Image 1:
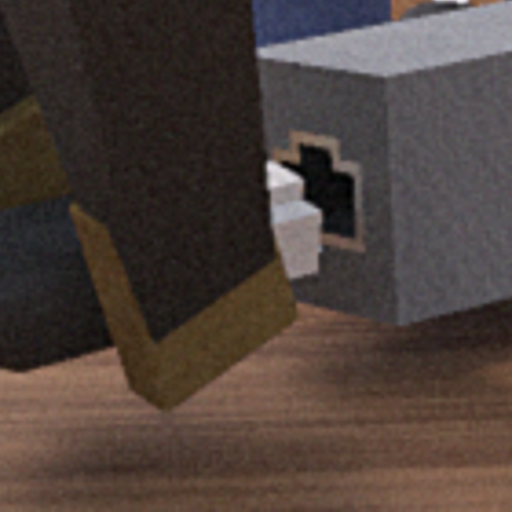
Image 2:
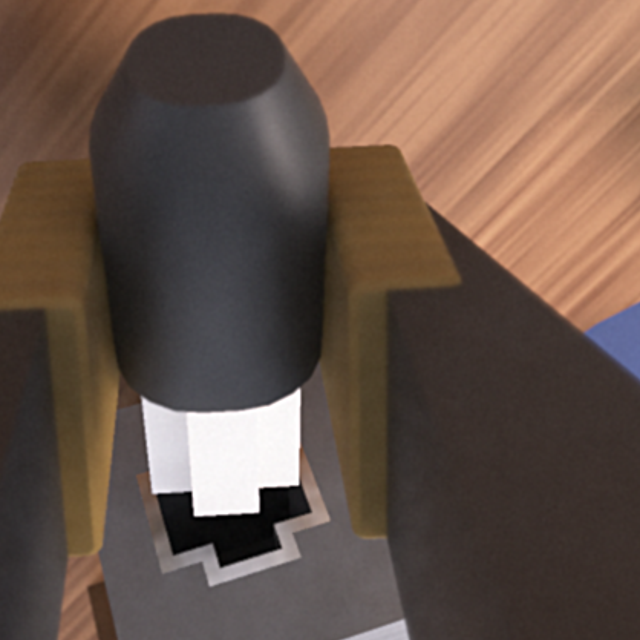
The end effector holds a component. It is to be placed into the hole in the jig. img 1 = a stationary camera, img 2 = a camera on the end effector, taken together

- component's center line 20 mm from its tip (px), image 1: (127, 261)
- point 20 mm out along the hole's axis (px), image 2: (216, 352)
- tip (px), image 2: (224, 455)
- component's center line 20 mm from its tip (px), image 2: (216, 290)
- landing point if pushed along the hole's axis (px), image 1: (318, 212)
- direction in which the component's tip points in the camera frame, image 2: [0.01, 0.78, 0.63]
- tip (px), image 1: (286, 220)
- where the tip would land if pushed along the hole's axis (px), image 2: (227, 483)

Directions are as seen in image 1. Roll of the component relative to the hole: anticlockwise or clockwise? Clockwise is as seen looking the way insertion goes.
clockwise
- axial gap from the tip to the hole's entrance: 4 mm
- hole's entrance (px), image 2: (231, 497)

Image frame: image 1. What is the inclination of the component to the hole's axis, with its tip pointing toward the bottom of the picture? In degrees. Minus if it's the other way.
-1

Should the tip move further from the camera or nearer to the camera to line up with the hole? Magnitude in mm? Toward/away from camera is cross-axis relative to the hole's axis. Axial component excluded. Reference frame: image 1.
0 mm
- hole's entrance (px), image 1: (318, 199)

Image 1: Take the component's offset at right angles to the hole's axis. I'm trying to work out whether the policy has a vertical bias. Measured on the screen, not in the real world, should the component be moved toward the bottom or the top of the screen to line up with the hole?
Top

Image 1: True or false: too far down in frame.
True
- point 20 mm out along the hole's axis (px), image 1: (165, 233)

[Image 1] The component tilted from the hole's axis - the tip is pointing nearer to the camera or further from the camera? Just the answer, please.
nearer

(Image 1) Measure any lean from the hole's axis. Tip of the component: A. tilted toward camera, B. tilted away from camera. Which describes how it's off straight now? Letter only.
A

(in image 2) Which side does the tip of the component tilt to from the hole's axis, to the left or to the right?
left

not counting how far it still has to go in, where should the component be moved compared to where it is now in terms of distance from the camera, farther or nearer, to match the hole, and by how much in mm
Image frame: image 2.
nearer, 1 mm

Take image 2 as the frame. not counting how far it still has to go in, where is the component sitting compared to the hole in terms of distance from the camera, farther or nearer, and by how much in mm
farther, 1 mm
